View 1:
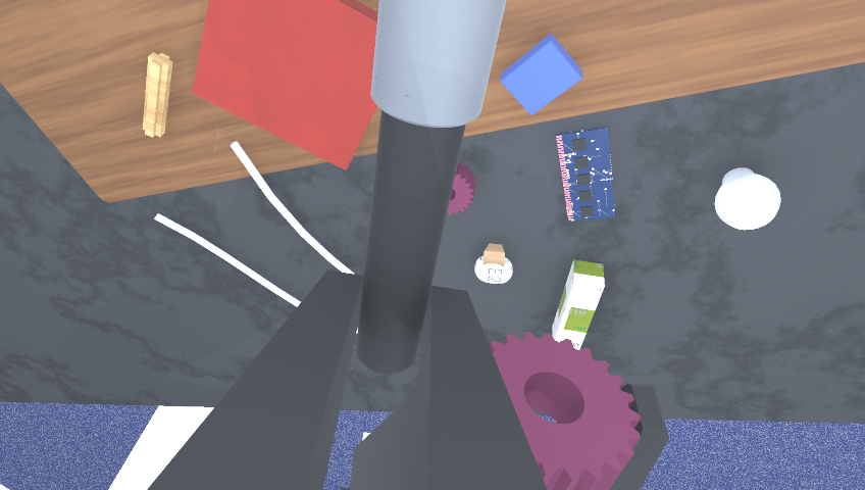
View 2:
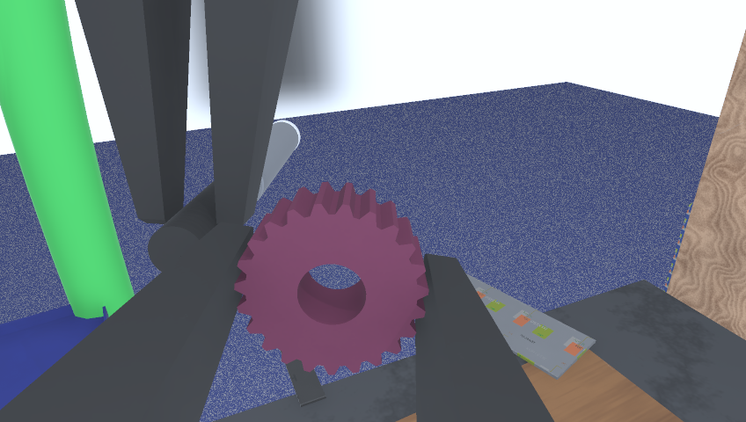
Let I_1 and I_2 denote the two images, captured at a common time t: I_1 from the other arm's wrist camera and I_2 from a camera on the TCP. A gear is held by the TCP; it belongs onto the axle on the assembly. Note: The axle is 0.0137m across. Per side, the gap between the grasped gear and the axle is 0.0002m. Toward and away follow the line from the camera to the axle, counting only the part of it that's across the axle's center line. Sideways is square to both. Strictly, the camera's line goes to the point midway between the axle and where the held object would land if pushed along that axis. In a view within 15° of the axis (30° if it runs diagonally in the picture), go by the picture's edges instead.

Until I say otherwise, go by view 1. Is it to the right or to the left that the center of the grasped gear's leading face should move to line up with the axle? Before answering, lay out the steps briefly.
Leading end at (554, 396), axle at (386, 348)
Gap along the axis ≈ 4.9 mm
Pushed straight on, it lands at (560, 383)
Its miss has a component of 176.2 px to the right
Scale that way ≈ 4.53 px/mm
Offset = 176.2 / 4.53 = 38.9 mm
Final answer: Left
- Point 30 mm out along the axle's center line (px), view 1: (374, 426)
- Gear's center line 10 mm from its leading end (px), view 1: (542, 422)
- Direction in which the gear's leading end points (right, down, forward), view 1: [0.16, -0.78, -0.61]
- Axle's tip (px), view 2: (176, 252)
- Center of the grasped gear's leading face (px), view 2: (336, 262)
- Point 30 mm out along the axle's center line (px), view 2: (112, 321)
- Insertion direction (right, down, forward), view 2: [0.00, -0.34, 0.94]
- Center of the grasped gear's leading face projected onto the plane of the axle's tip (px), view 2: (338, 253)
